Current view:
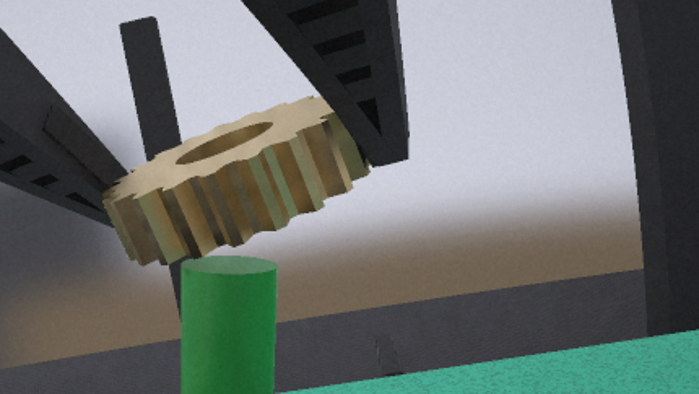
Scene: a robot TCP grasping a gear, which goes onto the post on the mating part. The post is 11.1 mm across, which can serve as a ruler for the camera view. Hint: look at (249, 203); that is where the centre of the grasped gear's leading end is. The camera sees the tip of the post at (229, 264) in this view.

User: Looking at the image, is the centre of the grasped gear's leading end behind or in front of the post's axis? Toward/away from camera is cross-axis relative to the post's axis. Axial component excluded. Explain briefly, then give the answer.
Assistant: Leading end at (249, 203), post at (229, 264)
Gap along the axis ≈ 6.6 mm
Pushed straight on, it lands at (248, 257)
Its miss has a component of 7.1 px away from the viewer
Scale that way ≈ 1.6 px/mm
Offset = 7.1 / 1.6 = 4.4 mm
Answer: behind

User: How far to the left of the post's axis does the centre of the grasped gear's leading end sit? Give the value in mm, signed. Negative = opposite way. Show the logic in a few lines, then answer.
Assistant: Leading end at (249, 203), post at (229, 264)
Gap along the axis ≈ 6.6 mm
Pushed straight on, it lands at (248, 257)
Its miss has a component of 18.6 px to the right
Scale that way ≈ 8.53 px/mm
Offset = 18.6 / 8.53 = 2.2 mm
Answer: -2.2

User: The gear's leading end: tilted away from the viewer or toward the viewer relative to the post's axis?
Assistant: away

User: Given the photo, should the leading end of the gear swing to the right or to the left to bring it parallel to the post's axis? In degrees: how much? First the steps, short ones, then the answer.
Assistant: Leading end at (249, 203)
10 mm back along its center line: (217, 126)
If it were straight, that would be at (251, 119)
The difference has a component of 34.1 px to the left
At about 8.65 px/mm, that's 34.1 / 8.65 = 3.9 mm
Its rear end leans asin(3.9 / 10) = 23° that way, so its leading end points to the right
Answer: left, 23°

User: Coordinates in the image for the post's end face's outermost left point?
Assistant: (181, 263)

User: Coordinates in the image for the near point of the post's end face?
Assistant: (228, 274)

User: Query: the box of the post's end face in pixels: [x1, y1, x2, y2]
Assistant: [181, 255, 277, 274]

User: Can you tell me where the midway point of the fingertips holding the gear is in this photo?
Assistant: (256, 185)

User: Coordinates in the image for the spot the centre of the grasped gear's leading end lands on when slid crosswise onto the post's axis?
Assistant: (230, 207)
